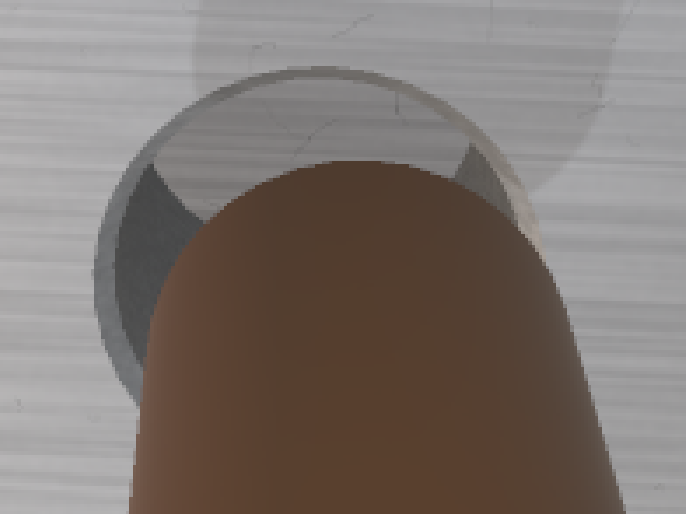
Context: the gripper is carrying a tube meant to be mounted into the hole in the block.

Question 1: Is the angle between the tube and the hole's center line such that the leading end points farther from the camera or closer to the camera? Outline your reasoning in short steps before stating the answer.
Leading end at (360, 369)
10 mm back along its center line: (368, 459)
If it were straight, that would be at (370, 474)
The difference has a component of 14.6 px closer to the camera
At about 19.62 px/mm, that's 14.6 / 19.62 = 0.7 mm
Its back end leans asin(0.7 / 10) = 4° that way, so its leading end points farther from the camera
=> farther

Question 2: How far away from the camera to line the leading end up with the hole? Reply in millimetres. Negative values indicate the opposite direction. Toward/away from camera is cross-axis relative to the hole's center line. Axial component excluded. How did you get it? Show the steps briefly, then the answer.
Leading end at (360, 369), hole at (319, 282)
Gap along the axis ≈ 8.0 mm
Pushed straight in, it lands at (353, 296)
Its miss has a component of 16.0 px farther from the camera
Scale that way ≈ 17.27 px/mm
Offset = 16.0 / 17.27 = 0.9 mm
=> -0.9

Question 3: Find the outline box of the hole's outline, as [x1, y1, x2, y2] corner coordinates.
[114, 86, 525, 473]

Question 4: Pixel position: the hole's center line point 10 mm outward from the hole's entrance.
(326, 374)

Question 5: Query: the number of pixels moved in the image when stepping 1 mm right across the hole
18.4

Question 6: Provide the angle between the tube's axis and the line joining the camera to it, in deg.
24
